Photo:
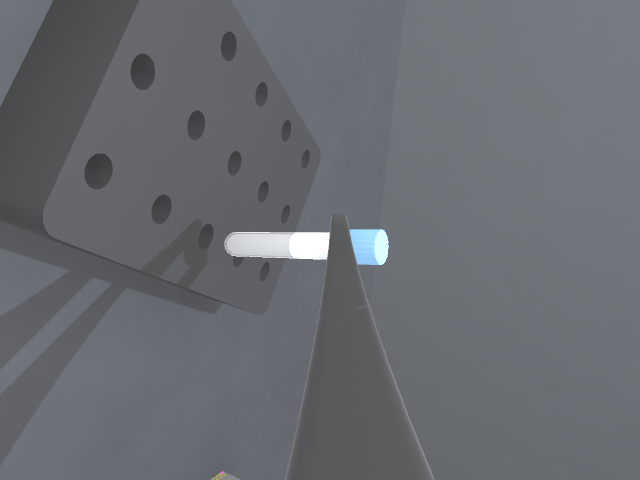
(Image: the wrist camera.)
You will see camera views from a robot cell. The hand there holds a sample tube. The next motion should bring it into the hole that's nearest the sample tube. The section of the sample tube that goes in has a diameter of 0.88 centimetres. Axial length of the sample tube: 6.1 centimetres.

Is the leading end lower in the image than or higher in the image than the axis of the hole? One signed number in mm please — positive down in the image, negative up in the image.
0
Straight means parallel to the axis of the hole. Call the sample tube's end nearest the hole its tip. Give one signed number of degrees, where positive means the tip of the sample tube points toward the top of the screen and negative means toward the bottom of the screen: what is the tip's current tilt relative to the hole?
-12
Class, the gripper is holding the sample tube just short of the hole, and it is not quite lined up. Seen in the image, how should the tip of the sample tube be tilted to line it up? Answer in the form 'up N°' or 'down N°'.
up 12°
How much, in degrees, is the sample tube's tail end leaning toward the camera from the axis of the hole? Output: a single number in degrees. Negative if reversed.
12
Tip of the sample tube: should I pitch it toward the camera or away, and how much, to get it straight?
Toward, 12°
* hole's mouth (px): (206, 236)
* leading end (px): (227, 243)
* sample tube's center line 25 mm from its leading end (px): (284, 245)
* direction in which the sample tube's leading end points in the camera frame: [-0.87, -0.01, 0.50]
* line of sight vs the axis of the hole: 58°
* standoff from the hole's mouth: 10 mm
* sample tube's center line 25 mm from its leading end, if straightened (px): (288, 261)
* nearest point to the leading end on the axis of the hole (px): (228, 242)
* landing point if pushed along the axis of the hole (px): (205, 237)
